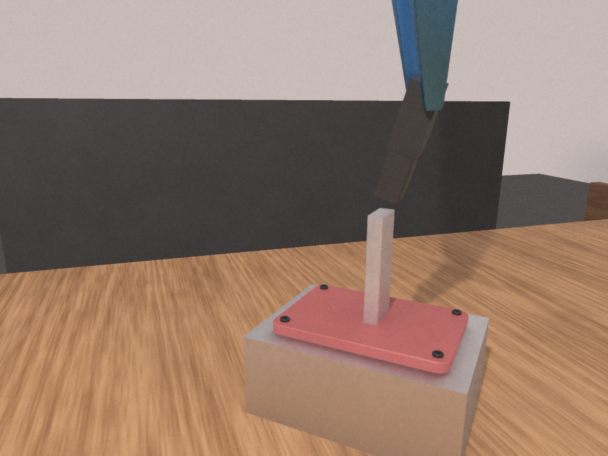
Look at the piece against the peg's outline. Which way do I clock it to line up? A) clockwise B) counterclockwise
A

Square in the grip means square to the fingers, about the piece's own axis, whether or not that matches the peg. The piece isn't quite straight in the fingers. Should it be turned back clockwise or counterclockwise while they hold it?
It should be turned back counterclockwise, 20 degrees.

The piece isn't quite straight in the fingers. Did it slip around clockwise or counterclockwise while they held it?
It slipped around clockwise, 20 degrees.

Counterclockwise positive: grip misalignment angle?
-20°

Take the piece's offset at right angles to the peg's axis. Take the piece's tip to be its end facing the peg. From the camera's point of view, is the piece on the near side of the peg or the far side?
The far side.

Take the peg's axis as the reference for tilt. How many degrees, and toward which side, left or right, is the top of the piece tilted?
15 degrees, right

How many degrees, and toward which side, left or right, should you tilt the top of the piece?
15 degrees, left

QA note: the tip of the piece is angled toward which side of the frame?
Left

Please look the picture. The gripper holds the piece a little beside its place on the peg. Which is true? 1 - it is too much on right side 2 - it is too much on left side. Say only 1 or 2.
1

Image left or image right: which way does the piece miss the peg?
Image right

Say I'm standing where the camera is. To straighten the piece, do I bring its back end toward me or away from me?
Away
